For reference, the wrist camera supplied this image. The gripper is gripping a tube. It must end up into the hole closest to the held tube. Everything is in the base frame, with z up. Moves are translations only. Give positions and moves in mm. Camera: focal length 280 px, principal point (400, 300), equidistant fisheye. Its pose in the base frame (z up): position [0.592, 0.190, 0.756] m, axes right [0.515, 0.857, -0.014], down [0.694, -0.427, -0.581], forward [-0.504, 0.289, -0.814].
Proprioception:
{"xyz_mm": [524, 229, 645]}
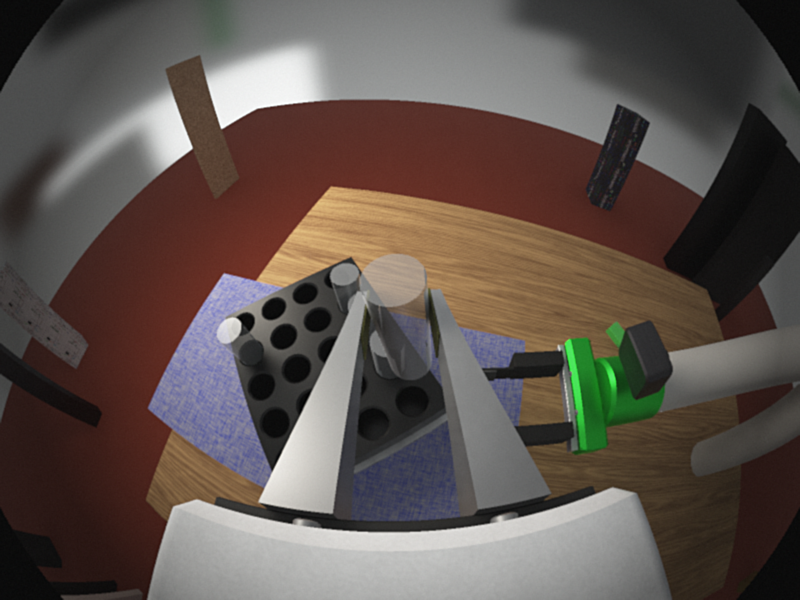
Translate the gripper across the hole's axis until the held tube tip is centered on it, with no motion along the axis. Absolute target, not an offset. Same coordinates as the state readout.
[532, 228, 645]
